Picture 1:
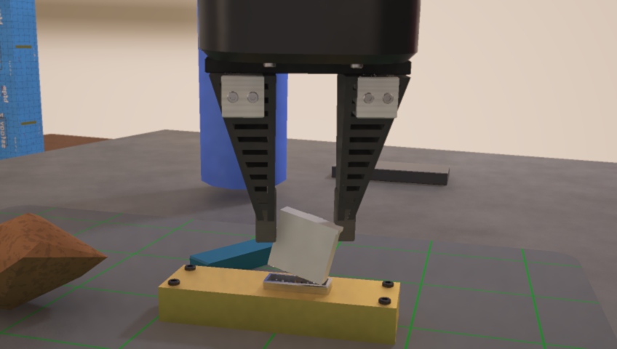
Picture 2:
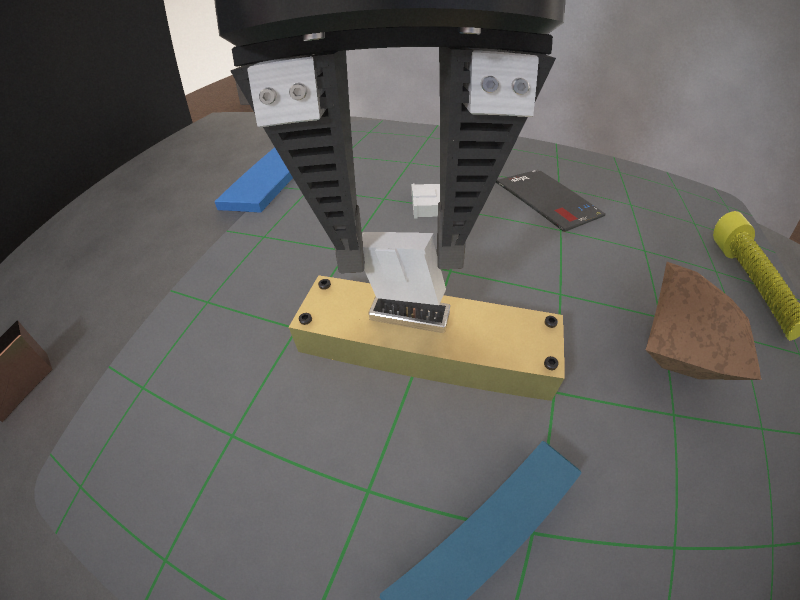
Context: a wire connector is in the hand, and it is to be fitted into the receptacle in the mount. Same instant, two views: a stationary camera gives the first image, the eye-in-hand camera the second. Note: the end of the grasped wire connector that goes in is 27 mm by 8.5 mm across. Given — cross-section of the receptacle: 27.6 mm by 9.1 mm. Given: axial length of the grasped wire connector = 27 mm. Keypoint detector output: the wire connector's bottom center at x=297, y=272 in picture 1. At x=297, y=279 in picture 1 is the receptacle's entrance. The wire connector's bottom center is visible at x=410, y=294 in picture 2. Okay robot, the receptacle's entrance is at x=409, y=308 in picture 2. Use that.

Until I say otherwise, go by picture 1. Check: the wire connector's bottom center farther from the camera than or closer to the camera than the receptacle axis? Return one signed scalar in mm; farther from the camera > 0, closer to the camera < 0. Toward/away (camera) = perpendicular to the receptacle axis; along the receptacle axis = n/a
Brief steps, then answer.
Picture 1: bottom at x=297, y=272, receptacle at x=297, y=279
Picture 2: bottom at x=410, y=294, receptacle at x=409, y=308
Let g be the gap along the axis, d the offset away from picture 1's camera, and s the offset to the right in picture 1
s ≈ -0.4 mm
In picture 1 it looks 3.1 mm out along the axis: 0.94 g + 0.35 d = 3.1
In picture 2 it looks 5.5 mm out along the axis: 0.68 g - 0.74 d + 0.04 s = 5.5
Solving: g = 4.5 mm, d = -3.3 mm
Final answer: -3.3

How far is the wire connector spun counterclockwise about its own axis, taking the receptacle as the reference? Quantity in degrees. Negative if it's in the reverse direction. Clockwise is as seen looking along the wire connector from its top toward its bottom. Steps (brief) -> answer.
Across its bottom, its midline runs from x=270, y=262 to x=324, y=283
Matched to the receptacle, that would run from x=269, y=263 to x=325, y=281
So it's rolled about 9° clockwise
Final answer: -9

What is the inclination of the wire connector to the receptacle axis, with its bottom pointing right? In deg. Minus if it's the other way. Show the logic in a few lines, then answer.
Bottom at x=297, y=272
20 mm back along its center line: x=308, y=232
If it were straight, that would be at x=297, y=230
The difference has a component of 10.5 px right
At about 2.21 px/mm, that's 10.5 / 2.21 = 4.8 mm
Its top leans asin(4.8 / 20) = 14° that way, so its bottom points left
Final answer: -14

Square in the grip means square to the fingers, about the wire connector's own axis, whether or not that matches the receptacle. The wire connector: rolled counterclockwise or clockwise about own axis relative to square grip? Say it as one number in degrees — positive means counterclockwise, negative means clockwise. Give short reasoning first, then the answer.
Across its bottom, its midline runs from x=270, y=262 to x=324, y=283
Square in the fingers, that would run from x=268, y=266 to x=325, y=278
So it's rolled about 25° clockwise
Final answer: -25
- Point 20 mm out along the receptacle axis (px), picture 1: x=298, y=238
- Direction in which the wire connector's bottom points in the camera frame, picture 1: [-0.26, 0.94, 0.21]
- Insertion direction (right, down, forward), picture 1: [-0.02, 0.98, 0.19]
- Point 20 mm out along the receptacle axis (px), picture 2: x=408, y=270
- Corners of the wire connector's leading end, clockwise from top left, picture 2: x=385, y=284, x=446, y=289, x=439, y=305, x=376, y=298
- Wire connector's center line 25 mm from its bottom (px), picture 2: x=392, y=244
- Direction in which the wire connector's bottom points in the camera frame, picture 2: [0.27, 0.69, 0.67]
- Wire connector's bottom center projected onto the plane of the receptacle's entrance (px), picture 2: x=410, y=302
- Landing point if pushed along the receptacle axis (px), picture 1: x=296, y=282
